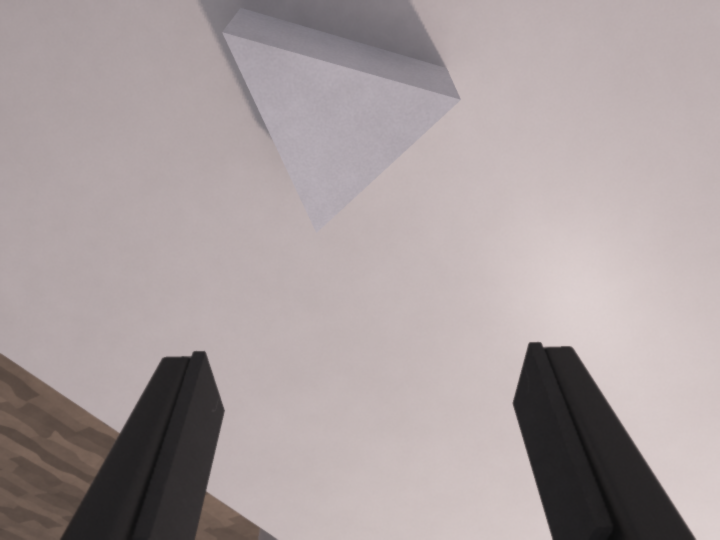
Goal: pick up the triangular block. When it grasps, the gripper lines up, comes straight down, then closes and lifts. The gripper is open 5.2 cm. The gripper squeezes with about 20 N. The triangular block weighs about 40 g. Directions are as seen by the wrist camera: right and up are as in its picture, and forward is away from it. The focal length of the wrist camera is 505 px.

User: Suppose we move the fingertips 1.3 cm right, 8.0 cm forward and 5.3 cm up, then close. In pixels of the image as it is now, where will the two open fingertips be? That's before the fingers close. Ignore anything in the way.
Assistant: (325, 167) and (483, 163)

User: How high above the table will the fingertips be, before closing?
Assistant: 1.0 cm

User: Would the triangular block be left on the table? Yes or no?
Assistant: Yes

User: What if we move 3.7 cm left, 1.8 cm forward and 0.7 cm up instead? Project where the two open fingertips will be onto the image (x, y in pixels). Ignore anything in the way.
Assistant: (60, 329) and (311, 322)

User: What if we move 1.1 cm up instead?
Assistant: (216, 319) and (519, 311)

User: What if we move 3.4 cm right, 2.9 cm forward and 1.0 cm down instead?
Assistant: (401, 396) and (629, 390)

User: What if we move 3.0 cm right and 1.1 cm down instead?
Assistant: (393, 446) and (696, 439)
